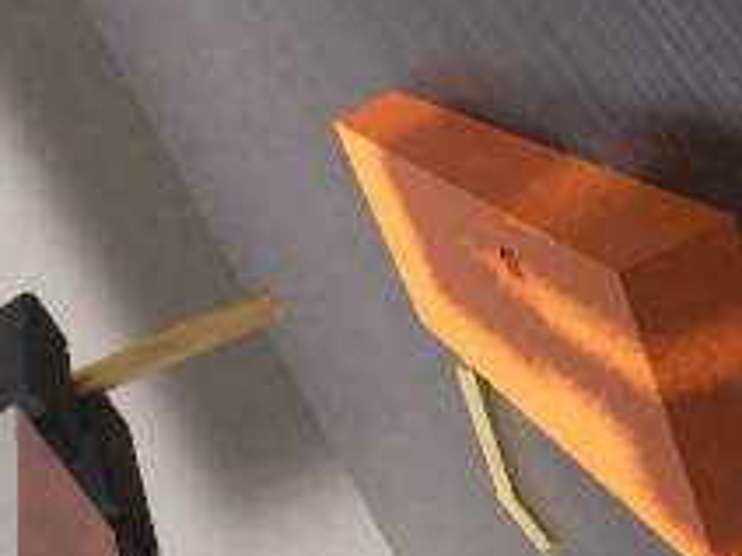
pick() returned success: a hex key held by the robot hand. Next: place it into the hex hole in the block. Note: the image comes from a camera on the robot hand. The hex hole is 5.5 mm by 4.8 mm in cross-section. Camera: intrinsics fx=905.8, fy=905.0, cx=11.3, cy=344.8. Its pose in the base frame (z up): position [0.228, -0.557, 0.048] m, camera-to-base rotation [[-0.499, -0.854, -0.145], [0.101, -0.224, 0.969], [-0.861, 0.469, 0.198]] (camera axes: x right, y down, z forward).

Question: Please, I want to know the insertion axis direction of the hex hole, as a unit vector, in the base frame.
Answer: [0.00, 0.00, -1.00]
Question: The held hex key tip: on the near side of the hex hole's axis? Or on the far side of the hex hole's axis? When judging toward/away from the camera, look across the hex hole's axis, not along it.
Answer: far side
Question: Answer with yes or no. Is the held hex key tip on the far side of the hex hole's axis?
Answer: yes
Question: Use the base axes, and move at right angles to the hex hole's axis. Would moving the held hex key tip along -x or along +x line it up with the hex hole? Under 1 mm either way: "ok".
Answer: -x
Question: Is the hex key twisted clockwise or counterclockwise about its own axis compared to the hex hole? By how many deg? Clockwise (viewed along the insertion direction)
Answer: Hard to tell from this view: somewhere between 34 degrees clockwise and 14 degrees counterclockwise. I'd look again from closer, or from another side.
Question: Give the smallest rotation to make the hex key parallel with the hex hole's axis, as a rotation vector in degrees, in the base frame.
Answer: [-2, -5, 0]
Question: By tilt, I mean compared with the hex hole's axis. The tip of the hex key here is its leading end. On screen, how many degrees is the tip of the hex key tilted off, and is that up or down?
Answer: 4°, down
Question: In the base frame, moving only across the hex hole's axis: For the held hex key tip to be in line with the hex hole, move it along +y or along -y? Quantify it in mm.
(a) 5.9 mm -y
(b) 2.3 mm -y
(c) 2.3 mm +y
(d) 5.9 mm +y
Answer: a
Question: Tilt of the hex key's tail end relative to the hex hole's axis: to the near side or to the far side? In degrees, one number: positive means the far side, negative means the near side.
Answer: -3
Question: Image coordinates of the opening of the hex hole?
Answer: x=511, y=264
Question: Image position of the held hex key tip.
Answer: x=274, y=302
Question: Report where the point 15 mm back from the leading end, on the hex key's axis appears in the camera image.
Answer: x=173, y=345
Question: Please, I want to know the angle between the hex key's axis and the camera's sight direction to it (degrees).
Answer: 83
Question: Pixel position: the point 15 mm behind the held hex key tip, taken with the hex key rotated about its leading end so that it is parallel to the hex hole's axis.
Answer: x=176, y=352
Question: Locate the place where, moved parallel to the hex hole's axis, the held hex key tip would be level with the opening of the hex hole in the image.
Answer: x=465, y=202
